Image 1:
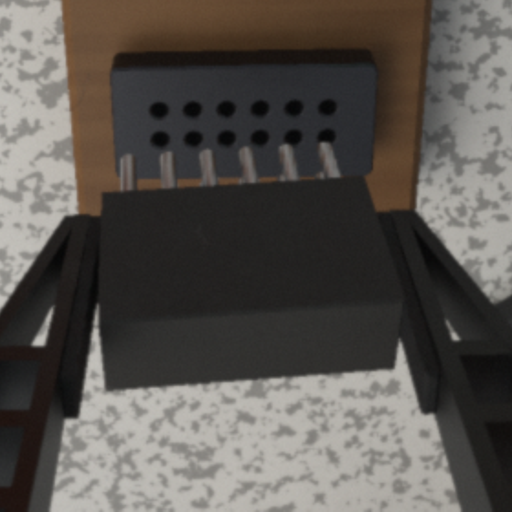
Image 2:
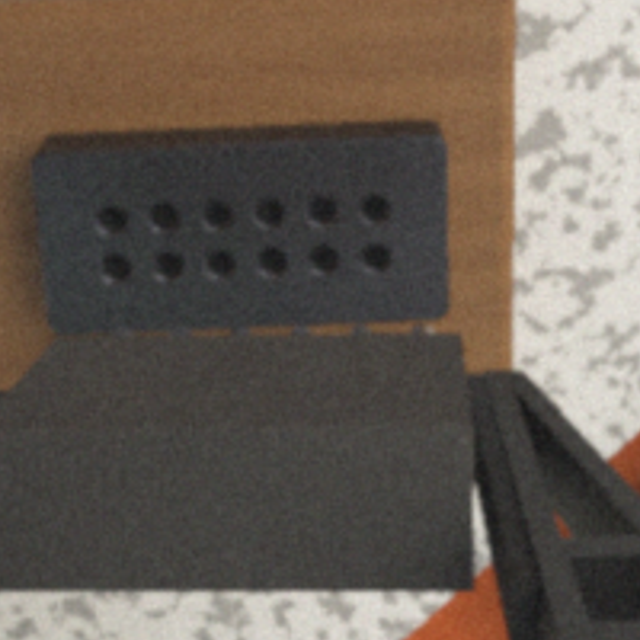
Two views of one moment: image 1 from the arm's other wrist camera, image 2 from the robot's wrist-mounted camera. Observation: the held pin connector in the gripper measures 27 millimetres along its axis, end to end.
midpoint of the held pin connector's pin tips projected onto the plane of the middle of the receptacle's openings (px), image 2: (277, 277)
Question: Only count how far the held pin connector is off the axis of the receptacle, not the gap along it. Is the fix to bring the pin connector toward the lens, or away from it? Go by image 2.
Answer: Toward the lens, 4 mm.
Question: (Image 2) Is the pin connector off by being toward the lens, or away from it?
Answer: Away from the lens, 4 mm.
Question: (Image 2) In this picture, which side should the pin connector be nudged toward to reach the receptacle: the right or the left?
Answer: It should be nudged toward the left.
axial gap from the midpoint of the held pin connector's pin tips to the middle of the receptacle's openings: 18 mm
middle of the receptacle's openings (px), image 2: (244, 239)
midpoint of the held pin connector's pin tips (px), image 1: (226, 168)
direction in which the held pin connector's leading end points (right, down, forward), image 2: [0.05, -0.13, 0.99]
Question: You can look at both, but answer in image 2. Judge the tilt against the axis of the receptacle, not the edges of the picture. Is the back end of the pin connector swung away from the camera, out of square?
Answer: No
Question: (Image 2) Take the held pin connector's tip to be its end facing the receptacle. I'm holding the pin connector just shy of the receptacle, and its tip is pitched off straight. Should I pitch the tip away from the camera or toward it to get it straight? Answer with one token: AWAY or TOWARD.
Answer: TOWARD
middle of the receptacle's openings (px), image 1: (244, 124)
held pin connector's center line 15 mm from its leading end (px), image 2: (249, 436)
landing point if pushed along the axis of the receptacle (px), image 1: (223, 100)
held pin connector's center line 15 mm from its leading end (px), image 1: (239, 258)
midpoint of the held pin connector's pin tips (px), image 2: (271, 366)
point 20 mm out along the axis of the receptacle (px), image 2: (232, 334)
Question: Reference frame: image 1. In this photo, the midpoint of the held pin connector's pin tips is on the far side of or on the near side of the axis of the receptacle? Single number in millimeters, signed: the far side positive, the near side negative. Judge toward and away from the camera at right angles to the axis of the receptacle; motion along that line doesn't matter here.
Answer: -4
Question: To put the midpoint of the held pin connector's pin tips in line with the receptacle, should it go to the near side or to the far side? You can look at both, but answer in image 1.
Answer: far side
